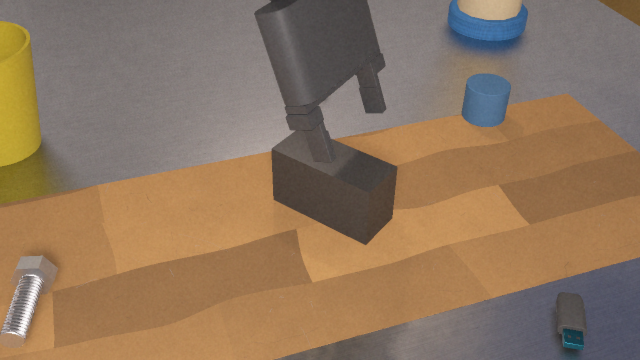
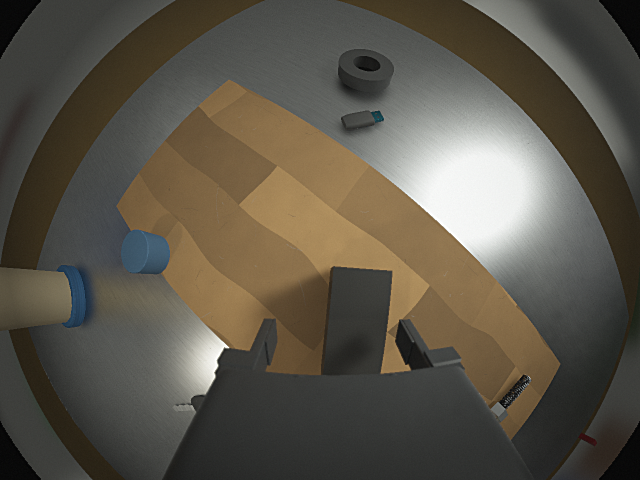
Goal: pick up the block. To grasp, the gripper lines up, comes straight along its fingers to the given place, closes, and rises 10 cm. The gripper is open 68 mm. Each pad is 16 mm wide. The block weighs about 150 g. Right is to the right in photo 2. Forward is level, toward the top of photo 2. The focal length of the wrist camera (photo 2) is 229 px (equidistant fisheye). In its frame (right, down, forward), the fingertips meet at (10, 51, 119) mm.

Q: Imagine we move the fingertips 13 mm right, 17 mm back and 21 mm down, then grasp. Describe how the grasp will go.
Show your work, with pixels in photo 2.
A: Open fingertips: (303, 347) and (404, 345)
Their height above the table: 44 mm
Way in: clear.
The fingers overlap it by 9 mm from their tips.
Width at the pads: 38 mm
Once gripped, the pads press on it head-on.
Weight: about 150 g
Center of mass: (352, 328)
The pads can hold that.
Answer: It's held firmly, and lifts cleanly.

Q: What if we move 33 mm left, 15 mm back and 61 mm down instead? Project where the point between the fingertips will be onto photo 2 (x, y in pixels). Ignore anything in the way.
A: (292, 331)

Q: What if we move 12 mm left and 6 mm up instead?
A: (315, 335)

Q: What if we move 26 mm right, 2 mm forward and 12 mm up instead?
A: (389, 333)

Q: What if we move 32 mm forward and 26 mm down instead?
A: (335, 274)

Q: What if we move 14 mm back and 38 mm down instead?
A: (334, 337)

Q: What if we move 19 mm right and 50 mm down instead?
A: (357, 315)

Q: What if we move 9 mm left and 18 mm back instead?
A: (321, 361)
